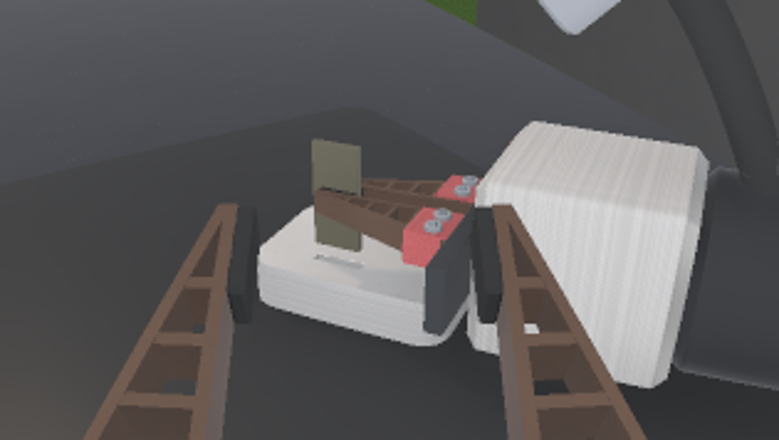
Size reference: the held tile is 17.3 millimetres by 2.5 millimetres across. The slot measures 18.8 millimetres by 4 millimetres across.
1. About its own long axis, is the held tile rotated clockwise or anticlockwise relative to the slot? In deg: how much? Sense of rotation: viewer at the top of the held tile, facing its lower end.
0°

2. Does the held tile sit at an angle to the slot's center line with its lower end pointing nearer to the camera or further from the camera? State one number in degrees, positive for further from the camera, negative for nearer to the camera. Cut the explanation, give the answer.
0

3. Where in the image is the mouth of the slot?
(338, 261)

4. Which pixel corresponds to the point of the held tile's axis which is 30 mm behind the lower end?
(336, 169)

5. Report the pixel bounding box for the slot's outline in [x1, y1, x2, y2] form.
[313, 253, 365, 269]

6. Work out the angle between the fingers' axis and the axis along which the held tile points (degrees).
90°

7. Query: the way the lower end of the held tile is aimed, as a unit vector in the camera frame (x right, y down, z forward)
[0.01, 0.92, 0.39]

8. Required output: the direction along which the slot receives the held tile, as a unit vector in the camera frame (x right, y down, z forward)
[0.01, 0.92, 0.39]

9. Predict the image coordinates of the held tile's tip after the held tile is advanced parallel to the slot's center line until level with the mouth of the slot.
(338, 261)
